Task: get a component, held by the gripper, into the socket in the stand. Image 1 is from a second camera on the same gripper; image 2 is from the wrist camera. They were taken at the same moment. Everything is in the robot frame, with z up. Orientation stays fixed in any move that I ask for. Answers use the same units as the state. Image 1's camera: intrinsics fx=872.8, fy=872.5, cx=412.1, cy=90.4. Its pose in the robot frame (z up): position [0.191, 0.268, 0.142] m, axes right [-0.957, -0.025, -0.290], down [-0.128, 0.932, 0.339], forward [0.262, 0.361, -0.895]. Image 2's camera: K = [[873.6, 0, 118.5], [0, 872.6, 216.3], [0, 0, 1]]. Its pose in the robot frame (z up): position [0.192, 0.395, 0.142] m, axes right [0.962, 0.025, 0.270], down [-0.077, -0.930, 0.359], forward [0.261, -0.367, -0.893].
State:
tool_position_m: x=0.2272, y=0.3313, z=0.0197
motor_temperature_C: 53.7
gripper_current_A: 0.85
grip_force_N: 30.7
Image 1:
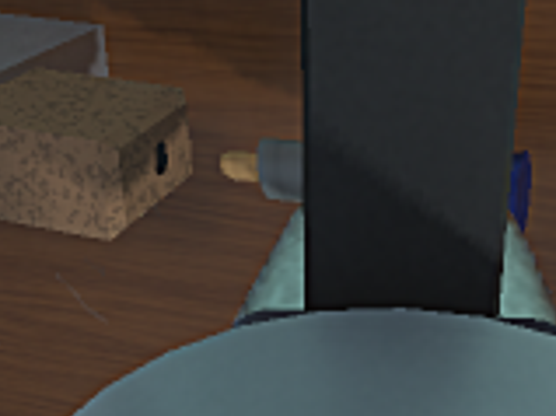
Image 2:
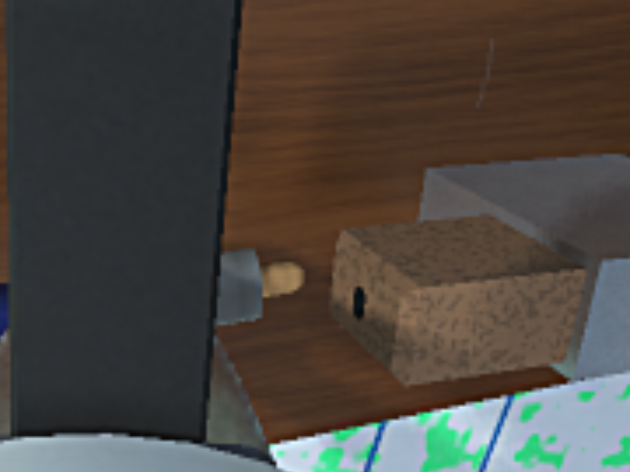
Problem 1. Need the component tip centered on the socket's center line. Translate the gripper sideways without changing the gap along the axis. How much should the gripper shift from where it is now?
x=0.0000, y=-0.0028, z=0.0064
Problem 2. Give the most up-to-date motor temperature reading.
53.7 C
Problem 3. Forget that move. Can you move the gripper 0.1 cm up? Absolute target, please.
x=0.2272, y=0.3313, z=0.0207
